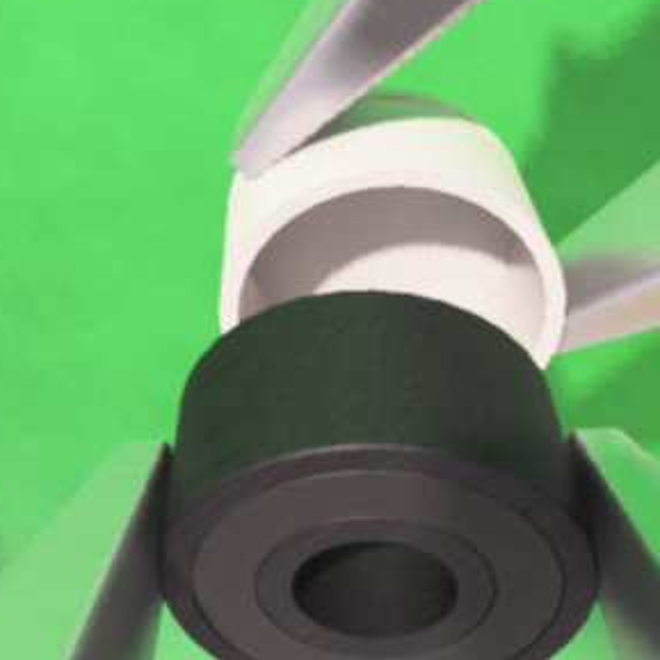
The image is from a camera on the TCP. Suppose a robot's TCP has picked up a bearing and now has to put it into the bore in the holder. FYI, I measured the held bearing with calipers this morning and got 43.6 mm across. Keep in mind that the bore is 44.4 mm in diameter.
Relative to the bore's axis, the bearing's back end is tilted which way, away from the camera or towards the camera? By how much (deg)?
5° away

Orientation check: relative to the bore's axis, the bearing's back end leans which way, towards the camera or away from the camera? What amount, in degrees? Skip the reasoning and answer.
5° away

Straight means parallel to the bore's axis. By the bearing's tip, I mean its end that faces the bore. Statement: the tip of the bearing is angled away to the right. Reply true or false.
true

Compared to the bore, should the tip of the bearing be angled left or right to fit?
Left.

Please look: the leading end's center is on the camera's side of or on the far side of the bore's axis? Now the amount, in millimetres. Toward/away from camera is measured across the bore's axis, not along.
6.4 mm to the camera's side

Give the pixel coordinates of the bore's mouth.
(390, 317)

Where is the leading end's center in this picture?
(363, 428)

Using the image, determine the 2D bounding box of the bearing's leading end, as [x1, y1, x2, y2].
[179, 290, 553, 541]

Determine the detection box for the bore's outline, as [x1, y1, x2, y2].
[237, 185, 545, 431]

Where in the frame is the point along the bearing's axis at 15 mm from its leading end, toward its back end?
(370, 544)

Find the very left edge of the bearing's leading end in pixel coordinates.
(182, 440)

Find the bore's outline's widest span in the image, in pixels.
308

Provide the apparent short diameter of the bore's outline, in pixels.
244

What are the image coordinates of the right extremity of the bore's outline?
(546, 300)

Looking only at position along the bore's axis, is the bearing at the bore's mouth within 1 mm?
no

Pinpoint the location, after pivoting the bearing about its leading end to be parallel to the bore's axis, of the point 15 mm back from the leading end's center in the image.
(374, 535)

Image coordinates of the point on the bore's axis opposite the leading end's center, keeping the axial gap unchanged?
(414, 463)

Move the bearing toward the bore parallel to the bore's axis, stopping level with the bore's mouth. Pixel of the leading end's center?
(347, 285)
